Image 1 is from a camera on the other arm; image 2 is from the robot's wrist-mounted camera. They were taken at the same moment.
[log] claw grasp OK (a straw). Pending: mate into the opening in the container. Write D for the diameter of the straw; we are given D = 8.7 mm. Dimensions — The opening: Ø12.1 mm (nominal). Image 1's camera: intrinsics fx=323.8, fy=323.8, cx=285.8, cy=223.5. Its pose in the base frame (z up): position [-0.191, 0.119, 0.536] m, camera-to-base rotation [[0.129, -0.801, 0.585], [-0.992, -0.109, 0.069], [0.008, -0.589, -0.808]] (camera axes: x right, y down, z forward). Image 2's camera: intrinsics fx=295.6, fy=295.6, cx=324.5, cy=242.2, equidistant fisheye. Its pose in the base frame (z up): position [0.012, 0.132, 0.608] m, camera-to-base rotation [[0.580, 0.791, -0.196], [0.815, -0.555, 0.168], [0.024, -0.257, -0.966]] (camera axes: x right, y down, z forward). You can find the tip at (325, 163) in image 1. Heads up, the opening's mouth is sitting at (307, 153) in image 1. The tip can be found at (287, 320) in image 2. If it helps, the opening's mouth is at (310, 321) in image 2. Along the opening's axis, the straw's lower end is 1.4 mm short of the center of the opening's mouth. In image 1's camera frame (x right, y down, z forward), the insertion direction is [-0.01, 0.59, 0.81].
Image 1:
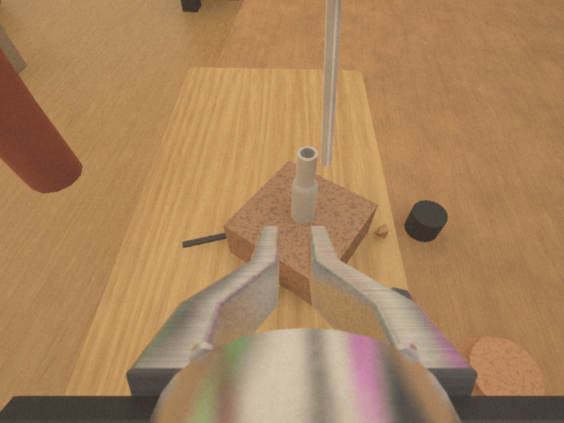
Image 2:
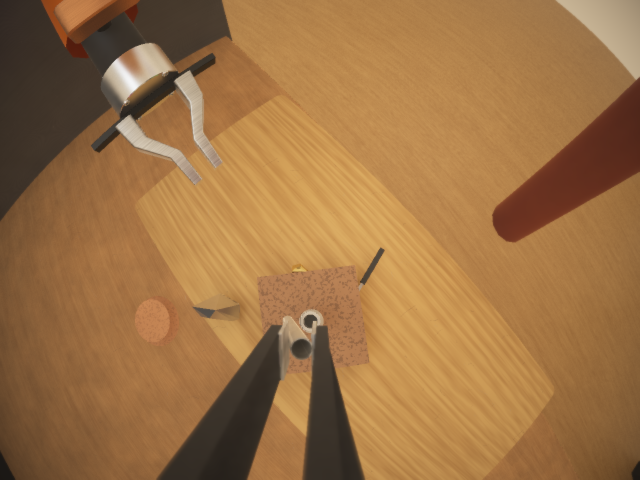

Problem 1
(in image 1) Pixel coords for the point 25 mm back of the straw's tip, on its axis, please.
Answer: (327, 134)

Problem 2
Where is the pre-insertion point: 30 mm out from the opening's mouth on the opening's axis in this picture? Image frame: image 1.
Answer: (310, 121)

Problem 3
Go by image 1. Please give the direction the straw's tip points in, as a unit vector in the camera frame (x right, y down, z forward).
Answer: [0.04, 0.70, 0.71]

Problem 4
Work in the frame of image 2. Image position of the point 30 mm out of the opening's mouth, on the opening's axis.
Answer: (309, 321)

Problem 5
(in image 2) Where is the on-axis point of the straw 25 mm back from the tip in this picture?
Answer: (288, 323)

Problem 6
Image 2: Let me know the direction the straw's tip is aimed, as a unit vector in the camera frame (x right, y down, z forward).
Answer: [-0.16, 0.18, 0.97]

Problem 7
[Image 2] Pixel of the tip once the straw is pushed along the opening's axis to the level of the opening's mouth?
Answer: (287, 320)

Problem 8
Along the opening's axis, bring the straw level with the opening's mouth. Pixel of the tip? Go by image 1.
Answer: (325, 164)

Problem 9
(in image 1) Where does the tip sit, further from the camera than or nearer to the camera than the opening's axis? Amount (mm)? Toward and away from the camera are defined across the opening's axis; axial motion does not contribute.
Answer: 11 mm nearer

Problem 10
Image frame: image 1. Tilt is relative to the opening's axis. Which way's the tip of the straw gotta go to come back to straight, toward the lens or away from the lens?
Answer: Away

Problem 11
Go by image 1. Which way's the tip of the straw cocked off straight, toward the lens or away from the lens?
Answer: Toward

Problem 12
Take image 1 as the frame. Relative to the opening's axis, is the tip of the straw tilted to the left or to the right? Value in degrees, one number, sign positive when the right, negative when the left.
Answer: 4

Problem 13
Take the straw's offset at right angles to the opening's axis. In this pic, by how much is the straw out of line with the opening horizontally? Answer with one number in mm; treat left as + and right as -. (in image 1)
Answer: -15 mm

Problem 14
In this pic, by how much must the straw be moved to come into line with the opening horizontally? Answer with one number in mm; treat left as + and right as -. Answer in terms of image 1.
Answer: +15 mm
